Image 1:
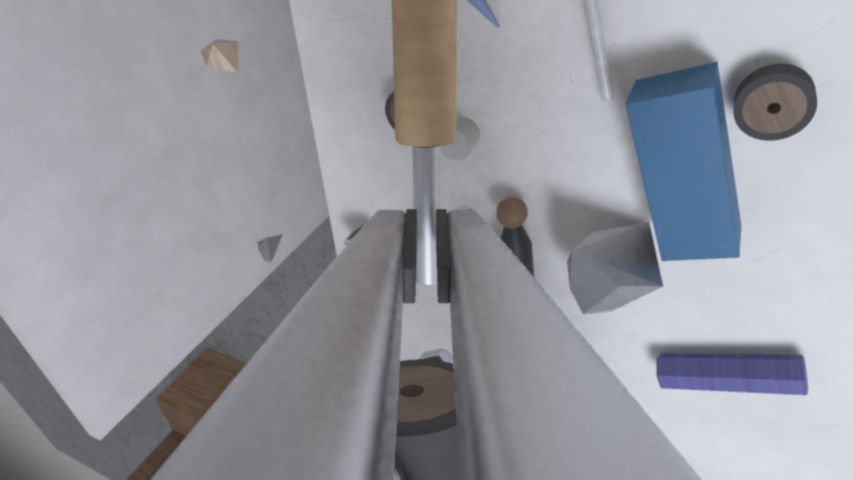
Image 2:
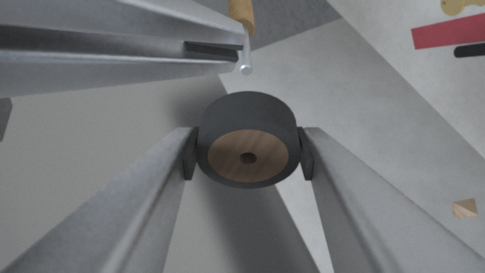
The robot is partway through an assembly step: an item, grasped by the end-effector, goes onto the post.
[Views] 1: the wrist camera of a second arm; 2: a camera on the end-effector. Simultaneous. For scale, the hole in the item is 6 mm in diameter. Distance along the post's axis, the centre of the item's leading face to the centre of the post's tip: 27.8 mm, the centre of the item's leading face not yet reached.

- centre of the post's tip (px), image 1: [426, 282]
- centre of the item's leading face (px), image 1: [411, 390]
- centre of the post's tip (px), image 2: [246, 71]
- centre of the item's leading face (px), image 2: [248, 128]
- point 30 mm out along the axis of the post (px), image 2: [251, 125]
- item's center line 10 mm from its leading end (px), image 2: [248, 148]
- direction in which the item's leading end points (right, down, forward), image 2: [0.01, -0.71, 0.70]
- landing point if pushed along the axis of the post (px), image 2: [243, 78]
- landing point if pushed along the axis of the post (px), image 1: [409, 282]
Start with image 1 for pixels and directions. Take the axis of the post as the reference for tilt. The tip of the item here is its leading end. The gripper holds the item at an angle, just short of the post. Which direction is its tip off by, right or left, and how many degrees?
Left, 3 degrees
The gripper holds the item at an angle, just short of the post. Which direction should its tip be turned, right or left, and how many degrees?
Right, 3 degrees
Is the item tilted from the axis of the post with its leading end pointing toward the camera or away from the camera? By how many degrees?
away, 5°
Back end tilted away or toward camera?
toward
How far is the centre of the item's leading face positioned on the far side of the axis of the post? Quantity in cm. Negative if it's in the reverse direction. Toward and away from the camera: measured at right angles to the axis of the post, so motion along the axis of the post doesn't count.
0.03
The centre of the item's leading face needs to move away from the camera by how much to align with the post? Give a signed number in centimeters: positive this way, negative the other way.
-0.03
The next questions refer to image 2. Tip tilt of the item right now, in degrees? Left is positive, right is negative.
-3°
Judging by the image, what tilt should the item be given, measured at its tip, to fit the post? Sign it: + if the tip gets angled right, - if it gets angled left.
-3°
